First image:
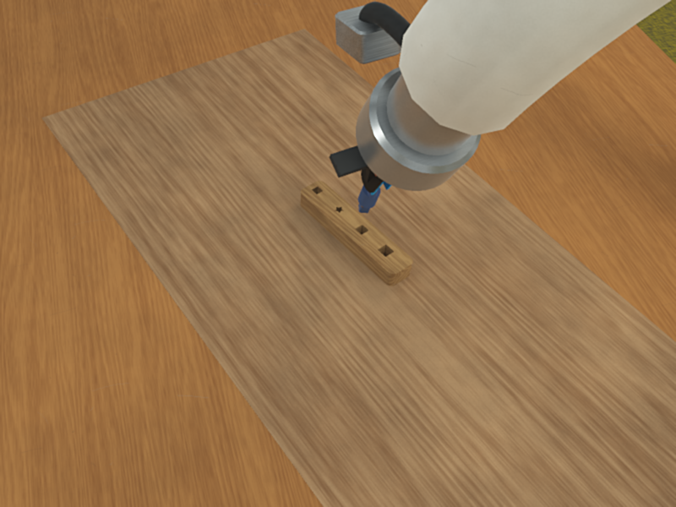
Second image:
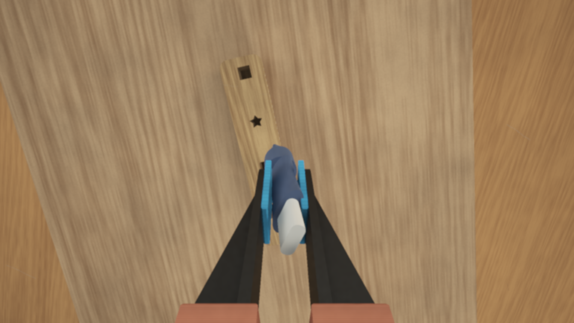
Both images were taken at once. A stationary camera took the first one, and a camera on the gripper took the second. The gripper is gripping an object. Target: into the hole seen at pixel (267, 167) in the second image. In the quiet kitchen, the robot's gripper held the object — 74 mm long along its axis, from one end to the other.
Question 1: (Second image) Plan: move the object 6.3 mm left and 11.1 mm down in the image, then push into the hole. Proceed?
Not yet. Tilt the object's rear end 3.3 degrees left and 12.0 degrees up in the image, pivoting on its tip. Roll it 35.8 degrees counterclockwise, as seen from its rear end. Then make that move, and guide it straight in.
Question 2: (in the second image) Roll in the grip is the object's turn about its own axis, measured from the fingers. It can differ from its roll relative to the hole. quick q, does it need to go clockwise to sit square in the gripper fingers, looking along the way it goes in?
no
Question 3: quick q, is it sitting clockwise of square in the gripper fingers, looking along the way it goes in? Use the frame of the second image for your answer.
yes
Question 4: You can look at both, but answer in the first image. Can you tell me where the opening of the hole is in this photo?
[361, 229]
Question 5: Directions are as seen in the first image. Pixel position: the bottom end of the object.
[363, 209]
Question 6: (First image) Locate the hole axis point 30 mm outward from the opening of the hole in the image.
[365, 203]
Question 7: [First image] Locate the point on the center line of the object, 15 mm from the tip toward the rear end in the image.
[367, 198]
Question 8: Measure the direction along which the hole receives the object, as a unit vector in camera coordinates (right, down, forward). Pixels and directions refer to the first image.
[-0.07, 0.66, 0.75]
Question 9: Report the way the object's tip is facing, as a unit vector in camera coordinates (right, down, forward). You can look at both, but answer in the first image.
[-0.21, 0.52, 0.83]
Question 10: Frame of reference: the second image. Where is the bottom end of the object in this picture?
[277, 152]
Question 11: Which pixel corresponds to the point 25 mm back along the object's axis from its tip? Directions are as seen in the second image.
[280, 170]
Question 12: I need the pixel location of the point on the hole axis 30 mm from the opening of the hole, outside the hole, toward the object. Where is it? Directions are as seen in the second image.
[264, 179]
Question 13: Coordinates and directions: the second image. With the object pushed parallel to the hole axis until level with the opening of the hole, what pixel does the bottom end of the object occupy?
[277, 149]
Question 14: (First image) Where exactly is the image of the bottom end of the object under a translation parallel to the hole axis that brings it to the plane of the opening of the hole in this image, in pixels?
[362, 218]
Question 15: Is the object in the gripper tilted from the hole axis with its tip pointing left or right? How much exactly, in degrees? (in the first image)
left, 9.6 degrees
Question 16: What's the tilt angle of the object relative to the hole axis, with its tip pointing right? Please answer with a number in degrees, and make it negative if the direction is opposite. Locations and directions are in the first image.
-9.6
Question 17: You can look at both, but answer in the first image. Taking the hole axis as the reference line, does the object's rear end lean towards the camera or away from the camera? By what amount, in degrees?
towards, 8.1 degrees
